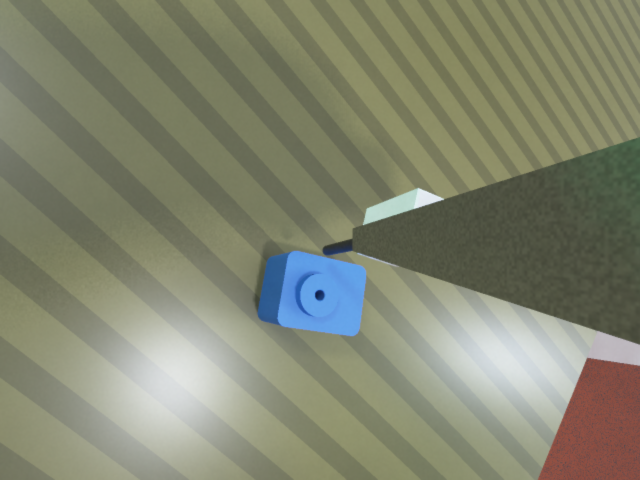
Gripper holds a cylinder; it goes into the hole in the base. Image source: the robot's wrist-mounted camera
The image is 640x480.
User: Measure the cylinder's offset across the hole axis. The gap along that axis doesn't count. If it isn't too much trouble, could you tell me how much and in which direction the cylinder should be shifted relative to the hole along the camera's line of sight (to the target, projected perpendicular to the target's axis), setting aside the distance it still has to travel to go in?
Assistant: 1.9 mm toward the camera
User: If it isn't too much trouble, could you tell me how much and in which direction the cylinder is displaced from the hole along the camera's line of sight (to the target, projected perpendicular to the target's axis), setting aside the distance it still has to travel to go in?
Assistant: 1.9 mm away from the camera
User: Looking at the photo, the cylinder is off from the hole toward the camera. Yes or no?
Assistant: No
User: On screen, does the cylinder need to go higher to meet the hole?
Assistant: No
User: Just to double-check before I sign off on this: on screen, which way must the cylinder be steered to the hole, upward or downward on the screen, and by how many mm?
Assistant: Downward, 18.4 mm
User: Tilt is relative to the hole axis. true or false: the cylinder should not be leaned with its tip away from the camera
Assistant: true
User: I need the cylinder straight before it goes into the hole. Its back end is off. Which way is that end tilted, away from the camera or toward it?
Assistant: Toward the camera.
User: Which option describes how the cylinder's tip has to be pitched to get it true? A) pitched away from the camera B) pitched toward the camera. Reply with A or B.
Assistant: B
